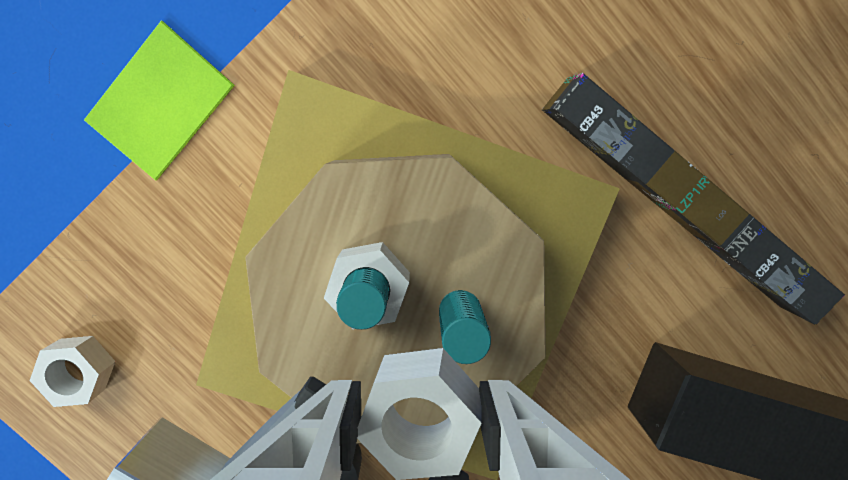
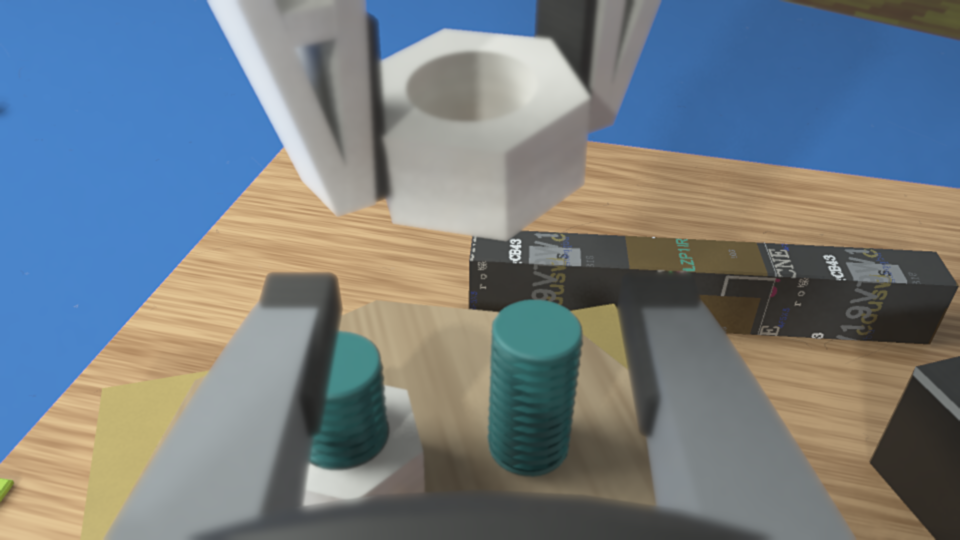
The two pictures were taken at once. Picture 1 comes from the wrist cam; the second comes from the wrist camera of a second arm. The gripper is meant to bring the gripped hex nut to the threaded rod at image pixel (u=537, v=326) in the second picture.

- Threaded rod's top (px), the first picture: (466,341)
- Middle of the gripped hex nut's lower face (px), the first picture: (423,397)
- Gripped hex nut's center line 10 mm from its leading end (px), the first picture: (418,420)
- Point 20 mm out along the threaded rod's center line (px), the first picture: (472,369)
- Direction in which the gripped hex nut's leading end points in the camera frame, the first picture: [0.12, -0.26, 0.96]
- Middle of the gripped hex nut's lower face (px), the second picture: (475,171)
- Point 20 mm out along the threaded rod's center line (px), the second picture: (545,230)
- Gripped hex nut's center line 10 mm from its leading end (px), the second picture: (472,109)
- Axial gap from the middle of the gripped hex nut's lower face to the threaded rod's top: 35.3 mm
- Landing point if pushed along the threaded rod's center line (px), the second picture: (472,359)
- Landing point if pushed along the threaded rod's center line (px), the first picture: (422,343)
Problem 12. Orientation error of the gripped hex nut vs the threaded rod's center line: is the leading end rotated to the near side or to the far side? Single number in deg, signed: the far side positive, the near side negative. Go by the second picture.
7
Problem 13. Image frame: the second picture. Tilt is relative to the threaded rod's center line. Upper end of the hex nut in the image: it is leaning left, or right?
left
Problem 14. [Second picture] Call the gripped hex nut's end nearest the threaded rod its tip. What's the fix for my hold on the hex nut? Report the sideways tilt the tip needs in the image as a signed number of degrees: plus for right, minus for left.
-3°
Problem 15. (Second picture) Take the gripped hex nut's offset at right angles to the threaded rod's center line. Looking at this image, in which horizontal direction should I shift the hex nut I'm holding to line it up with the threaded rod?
To the right.
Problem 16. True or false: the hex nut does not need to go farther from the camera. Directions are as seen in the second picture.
False
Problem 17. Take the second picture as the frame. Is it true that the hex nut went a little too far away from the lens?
No
